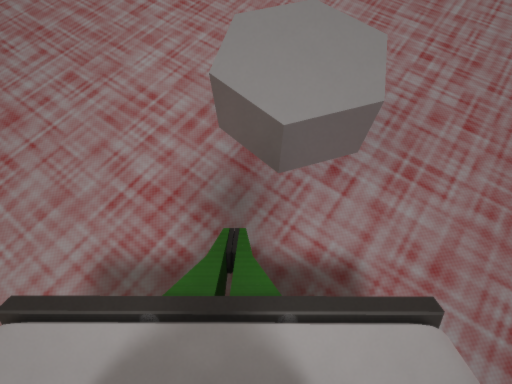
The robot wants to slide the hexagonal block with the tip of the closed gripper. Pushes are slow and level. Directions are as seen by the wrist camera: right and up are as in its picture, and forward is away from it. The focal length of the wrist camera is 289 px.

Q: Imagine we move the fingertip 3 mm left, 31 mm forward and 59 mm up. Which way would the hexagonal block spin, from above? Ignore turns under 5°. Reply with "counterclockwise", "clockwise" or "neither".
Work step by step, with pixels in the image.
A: The push goes from (235, 237) to (234, 116).
In the image, it goes mostly up.
The center of mass is at (297, 84). Projected to the push's height, it's at (295, 98).
The push's line passes left of the center of mass.
Pushing up, left of the center of mass, turns it clockwise.
Answer: clockwise
